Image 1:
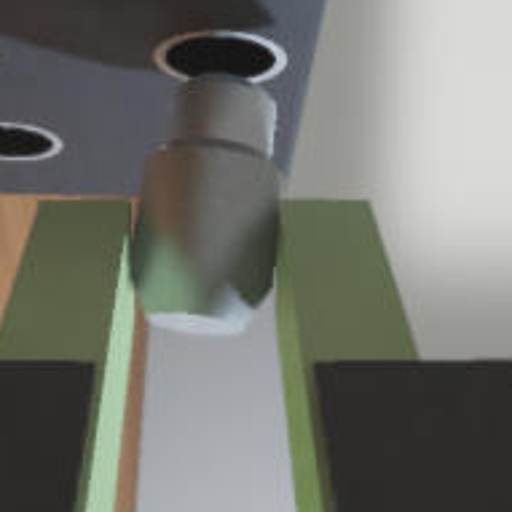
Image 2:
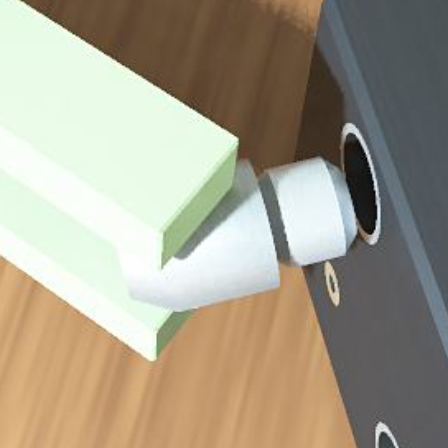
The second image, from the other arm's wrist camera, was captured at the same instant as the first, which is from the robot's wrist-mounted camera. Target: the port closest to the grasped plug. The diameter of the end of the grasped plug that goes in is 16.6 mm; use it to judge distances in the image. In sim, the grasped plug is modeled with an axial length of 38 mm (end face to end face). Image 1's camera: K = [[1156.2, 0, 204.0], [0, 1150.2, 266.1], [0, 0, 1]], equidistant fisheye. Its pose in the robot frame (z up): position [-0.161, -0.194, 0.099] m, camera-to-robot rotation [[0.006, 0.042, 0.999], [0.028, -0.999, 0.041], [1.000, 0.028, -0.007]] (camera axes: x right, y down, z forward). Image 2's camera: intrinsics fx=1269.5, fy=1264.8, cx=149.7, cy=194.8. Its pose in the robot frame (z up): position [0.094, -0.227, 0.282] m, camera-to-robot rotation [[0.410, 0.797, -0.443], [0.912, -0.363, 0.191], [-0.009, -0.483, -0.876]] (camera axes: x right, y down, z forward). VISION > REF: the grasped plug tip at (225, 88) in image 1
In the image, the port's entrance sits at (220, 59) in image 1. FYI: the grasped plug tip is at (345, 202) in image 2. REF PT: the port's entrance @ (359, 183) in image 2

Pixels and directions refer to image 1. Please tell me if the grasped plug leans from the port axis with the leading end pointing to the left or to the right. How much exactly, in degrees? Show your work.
Leading end at (225, 88)
30 mm back along its center line: (200, 273)
If it were straight, that would be at (220, 274)
The difference has a component of 19.4 px to the left
At about 6.76 px/mm, that's 19.4 / 6.76 = 2.9 mm
Its tail end leans asin(2.9 / 30) = 6° that way, so its leading end points to the right
Answer: 6 deg right
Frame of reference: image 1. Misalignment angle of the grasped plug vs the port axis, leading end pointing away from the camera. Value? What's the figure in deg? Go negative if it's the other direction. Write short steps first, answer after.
If it were straight, the grasped plug would be seen about 67° from end-on
It's seen about 67° from end-on
Its tail end leans 67 - 67 = 0°
Answer: 0
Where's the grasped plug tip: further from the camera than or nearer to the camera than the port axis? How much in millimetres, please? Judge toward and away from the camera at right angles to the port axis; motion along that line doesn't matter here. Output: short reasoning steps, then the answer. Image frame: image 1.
Image 1: leading end at (225, 88), port at (220, 59)
Image 2: leading end at (345, 202), port at (359, 183)
Let g be the gap along the axis, d the offset away from image 1's camera, and s the offset to the right in image 1
s ≈ 0.9 mm
In image 1 it looks 4.6 mm out along the axis: 0.91 g + 0.42 d = 4.6
In image 2 it looks 2.6 mm across the axis (down is positive): 0.89 d - 0.46 s = 2.6
Solving: g = 3.5 mm, d = 3.4 mm
Answer: 3.4 mm further
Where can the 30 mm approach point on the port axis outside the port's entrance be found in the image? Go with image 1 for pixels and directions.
(215, 246)
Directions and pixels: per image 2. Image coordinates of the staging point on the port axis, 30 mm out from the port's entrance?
(182, 218)
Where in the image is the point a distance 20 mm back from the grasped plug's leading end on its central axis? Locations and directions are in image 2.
(226, 231)
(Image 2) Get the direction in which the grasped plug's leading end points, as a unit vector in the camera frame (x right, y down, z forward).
[0.97, -0.24, 0.01]
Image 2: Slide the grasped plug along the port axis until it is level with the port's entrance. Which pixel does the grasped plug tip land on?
(366, 198)
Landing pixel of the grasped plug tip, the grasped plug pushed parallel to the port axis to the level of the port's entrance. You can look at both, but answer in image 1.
(225, 68)
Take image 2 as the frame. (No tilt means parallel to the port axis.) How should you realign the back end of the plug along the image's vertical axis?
Tilt it up
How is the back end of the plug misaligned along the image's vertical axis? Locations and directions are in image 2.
Tilted down
